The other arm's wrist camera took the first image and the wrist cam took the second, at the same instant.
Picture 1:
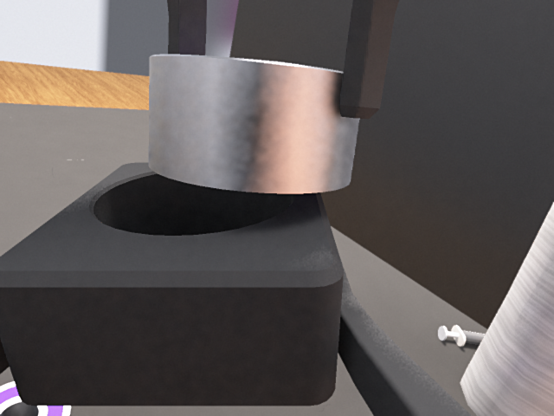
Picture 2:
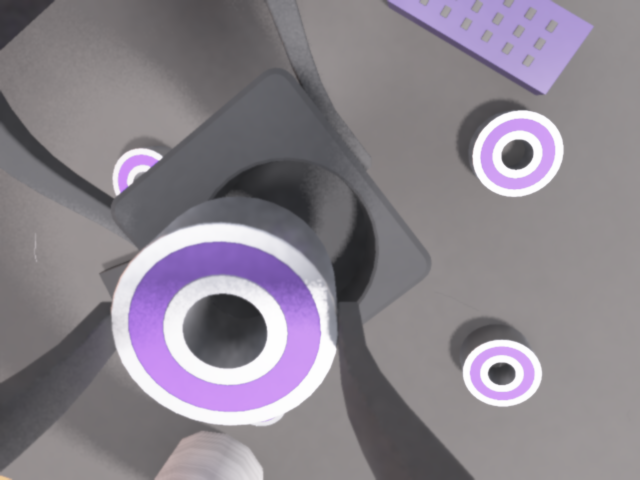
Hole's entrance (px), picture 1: (197, 192)
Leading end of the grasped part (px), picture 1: (251, 169)
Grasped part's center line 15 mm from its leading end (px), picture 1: (256, 100)
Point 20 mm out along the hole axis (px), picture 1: (190, 103)
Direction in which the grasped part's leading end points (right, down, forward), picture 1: [-0.09, 0.96, 0.27]
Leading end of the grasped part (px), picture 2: (242, 287)
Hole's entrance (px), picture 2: (286, 251)
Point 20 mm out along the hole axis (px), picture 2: (280, 270)
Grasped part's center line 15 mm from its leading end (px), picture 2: (231, 316)
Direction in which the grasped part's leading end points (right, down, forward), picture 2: [-0.01, -0.31, 0.95]
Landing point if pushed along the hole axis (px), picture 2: (245, 280)
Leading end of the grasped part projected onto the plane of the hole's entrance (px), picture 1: (252, 193)
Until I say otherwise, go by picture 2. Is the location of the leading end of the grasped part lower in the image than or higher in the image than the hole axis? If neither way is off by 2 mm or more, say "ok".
Lower
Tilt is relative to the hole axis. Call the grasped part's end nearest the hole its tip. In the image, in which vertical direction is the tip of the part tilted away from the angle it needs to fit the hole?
Up
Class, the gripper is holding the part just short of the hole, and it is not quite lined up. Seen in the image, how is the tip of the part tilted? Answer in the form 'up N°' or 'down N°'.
up 8°
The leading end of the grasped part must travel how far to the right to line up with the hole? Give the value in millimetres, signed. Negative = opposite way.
10.4
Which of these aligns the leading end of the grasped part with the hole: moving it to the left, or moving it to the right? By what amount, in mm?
10.4 mm right
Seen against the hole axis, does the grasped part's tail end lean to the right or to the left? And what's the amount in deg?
0°
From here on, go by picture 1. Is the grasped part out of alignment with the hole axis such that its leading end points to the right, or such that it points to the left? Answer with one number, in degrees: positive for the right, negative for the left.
-6
